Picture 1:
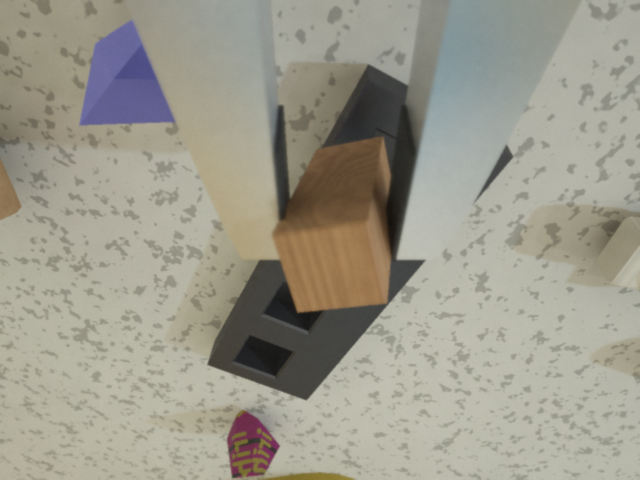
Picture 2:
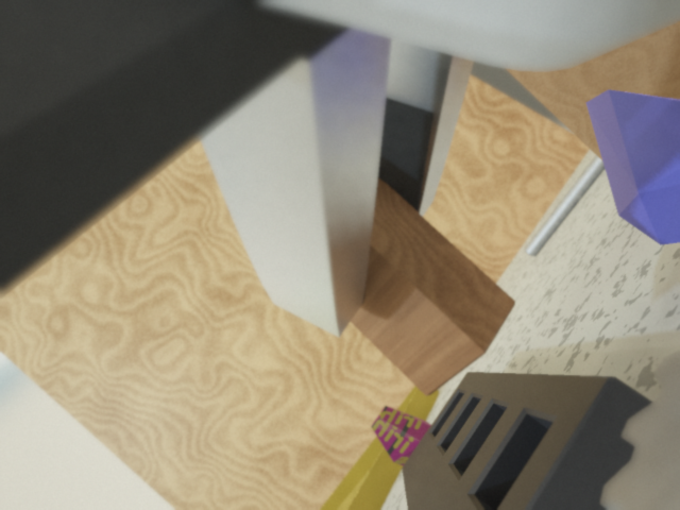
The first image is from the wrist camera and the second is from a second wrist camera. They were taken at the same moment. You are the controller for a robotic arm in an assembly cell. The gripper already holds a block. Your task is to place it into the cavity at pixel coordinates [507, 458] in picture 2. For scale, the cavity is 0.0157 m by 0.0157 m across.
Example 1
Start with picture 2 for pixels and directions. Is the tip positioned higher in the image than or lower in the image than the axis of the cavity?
Higher
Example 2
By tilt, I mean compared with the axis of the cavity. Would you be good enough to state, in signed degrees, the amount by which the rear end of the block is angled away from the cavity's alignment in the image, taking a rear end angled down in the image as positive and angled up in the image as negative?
-8°
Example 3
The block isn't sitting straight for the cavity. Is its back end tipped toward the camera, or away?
Toward
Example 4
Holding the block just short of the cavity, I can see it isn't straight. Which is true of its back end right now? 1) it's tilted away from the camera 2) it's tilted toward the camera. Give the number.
2
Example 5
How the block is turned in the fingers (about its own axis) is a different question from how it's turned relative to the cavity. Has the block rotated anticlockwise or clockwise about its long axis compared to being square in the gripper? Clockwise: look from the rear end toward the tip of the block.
Anticlockwise
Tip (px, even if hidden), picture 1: (356, 173)
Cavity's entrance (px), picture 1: (388, 172)
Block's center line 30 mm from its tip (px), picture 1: (337, 243)
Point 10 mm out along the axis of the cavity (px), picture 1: (390, 193)
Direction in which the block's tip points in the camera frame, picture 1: [0.17, -0.49, 0.85]
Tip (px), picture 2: (472, 350)
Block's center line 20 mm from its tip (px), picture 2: (378, 260)
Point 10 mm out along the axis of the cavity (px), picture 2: (451, 417)
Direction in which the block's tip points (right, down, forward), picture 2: [0.71, 0.68, -0.15]
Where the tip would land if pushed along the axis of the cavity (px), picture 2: (549, 403)
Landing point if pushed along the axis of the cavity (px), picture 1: (357, 146)
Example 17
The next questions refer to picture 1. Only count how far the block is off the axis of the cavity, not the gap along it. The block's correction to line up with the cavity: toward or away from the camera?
Away
